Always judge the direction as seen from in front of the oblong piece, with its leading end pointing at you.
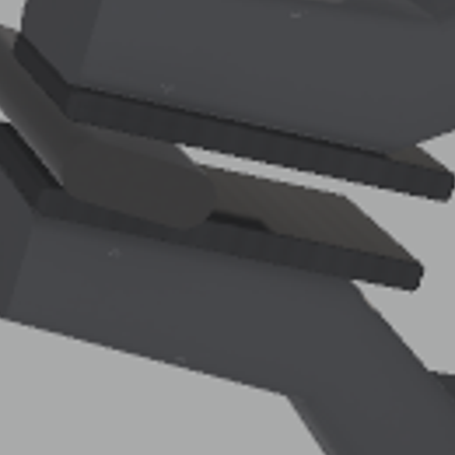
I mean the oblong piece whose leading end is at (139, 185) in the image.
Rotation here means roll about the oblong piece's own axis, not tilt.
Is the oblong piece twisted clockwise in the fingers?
yes

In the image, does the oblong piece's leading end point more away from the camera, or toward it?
toward

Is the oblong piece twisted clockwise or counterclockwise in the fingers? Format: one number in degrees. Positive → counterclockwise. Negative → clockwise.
-4
